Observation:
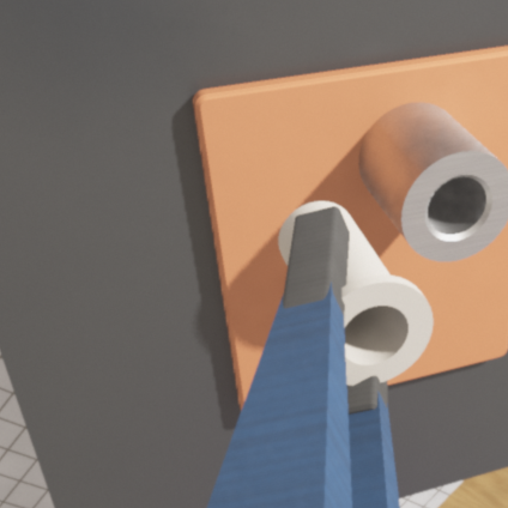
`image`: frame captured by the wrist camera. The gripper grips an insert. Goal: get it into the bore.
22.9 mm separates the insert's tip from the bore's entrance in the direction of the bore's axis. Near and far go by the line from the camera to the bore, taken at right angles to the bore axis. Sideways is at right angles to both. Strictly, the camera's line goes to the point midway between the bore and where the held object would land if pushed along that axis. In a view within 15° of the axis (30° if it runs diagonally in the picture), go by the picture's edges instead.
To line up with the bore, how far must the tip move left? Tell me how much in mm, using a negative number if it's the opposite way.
-25.6
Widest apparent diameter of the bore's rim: 65 px
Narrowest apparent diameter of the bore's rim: 51 px
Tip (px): (316, 236)
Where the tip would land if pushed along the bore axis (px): (284, 181)
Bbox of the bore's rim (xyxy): [429, 178, 488, 236]
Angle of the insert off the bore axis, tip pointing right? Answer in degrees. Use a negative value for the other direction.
0
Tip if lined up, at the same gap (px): (506, 260)
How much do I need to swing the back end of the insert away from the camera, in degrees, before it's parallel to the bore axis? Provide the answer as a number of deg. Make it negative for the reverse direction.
0
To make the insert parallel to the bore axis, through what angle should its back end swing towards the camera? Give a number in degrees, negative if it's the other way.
0
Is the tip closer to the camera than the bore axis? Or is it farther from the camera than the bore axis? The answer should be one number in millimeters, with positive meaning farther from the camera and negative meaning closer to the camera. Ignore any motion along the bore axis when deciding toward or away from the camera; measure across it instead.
-31.6
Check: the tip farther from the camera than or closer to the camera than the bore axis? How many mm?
31.6 mm closer
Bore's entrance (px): (459, 208)
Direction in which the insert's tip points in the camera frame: [-0.34, -0.53, 0.77]
